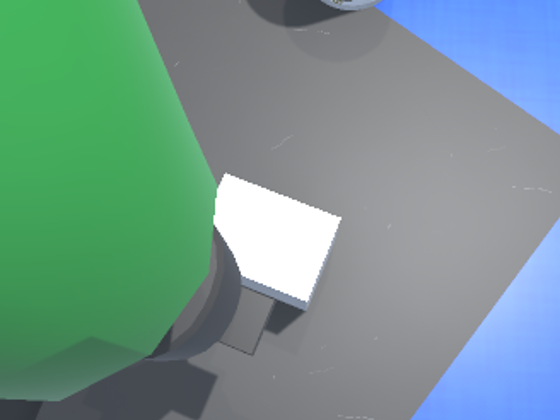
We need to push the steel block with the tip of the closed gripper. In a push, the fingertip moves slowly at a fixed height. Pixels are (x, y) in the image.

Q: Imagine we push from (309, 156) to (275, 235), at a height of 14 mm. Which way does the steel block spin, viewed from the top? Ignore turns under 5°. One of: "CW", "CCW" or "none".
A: none
